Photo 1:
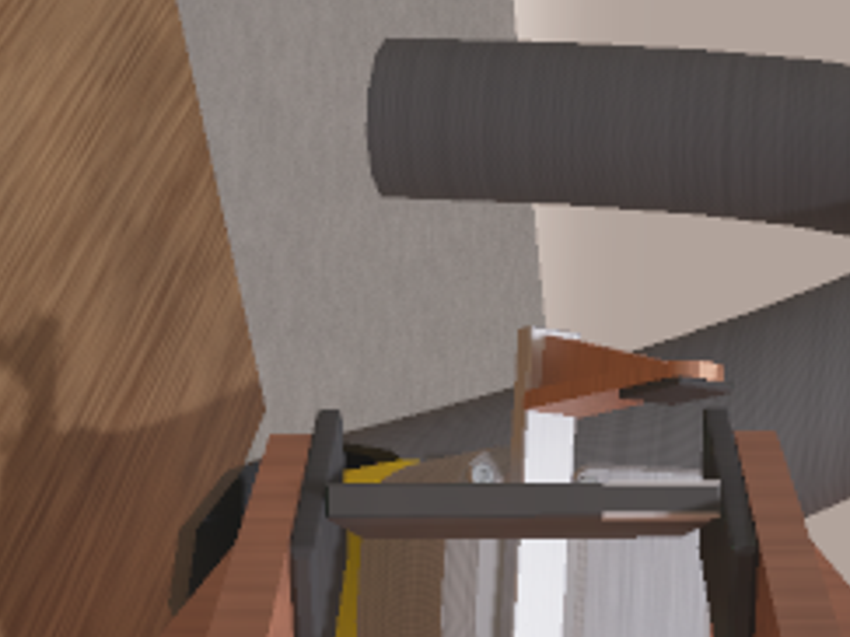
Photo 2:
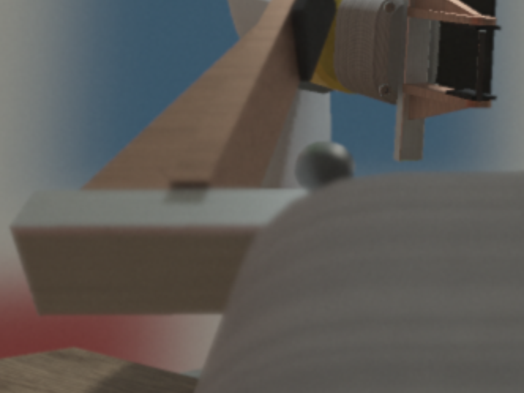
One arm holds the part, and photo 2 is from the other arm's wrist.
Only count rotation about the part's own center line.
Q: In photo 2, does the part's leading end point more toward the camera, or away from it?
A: toward
